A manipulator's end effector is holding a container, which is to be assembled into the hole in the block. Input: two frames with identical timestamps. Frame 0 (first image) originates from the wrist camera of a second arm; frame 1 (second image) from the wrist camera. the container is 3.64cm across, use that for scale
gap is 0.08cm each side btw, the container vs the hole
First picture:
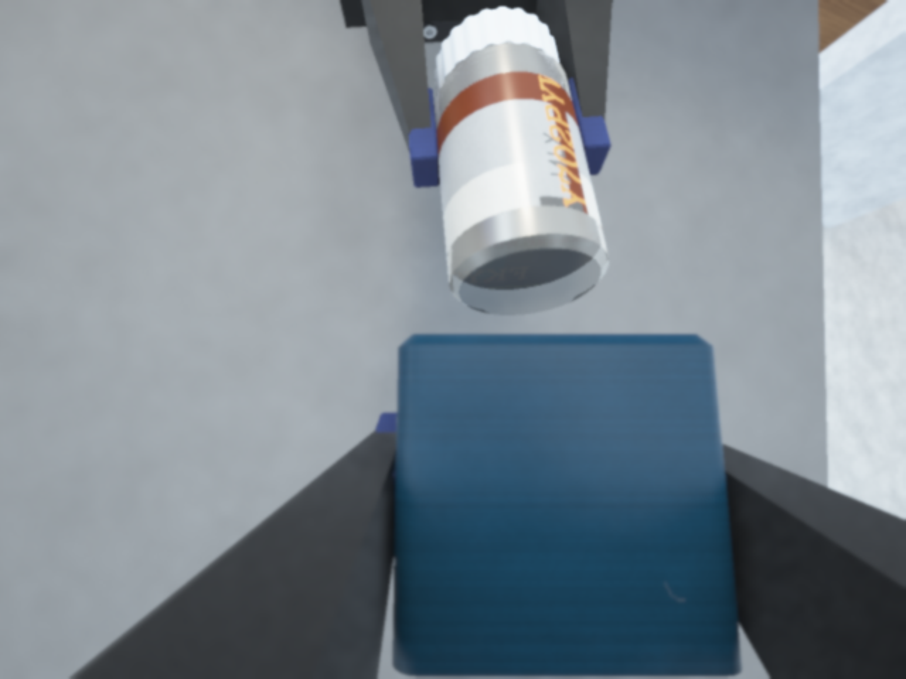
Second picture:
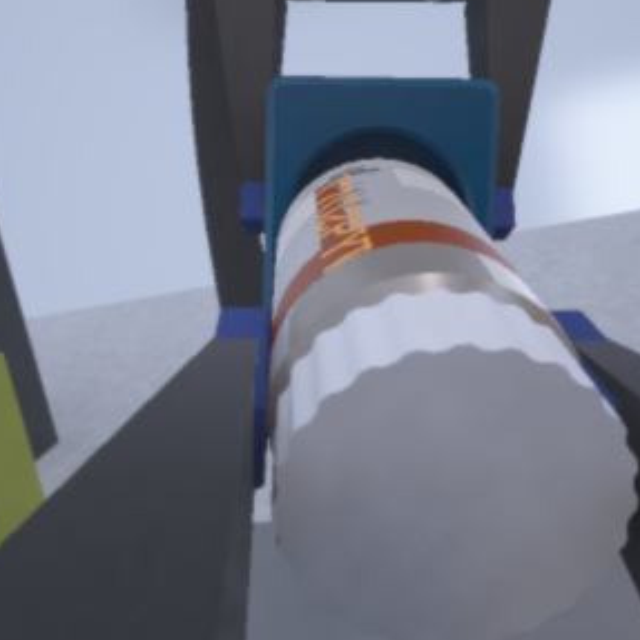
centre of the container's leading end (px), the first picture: (528, 286)
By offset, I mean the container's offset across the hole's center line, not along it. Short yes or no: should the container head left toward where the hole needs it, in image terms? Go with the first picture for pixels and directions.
Yes
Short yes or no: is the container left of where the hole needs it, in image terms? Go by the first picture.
No
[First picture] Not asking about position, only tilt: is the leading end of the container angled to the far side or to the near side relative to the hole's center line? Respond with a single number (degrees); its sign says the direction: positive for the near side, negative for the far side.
11
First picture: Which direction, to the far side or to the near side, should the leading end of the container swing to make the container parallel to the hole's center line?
far side
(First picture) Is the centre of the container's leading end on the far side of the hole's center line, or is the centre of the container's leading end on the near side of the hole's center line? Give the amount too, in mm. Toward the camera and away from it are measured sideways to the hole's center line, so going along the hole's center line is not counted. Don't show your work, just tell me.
3.8 mm to the far side
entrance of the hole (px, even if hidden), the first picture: (526, 355)
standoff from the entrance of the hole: 16.4 mm
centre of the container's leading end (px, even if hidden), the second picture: (373, 250)
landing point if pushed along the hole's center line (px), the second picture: (370, 239)
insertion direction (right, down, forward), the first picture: [0.00, 0.99, -0.15]
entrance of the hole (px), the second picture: (378, 222)
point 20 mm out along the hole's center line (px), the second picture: (383, 234)
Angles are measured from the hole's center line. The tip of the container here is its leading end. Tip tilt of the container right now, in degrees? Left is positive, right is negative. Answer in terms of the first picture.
-6°
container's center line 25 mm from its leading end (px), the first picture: (514, 197)
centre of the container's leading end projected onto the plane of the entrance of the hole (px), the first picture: (530, 357)
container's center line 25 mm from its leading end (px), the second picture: (391, 307)
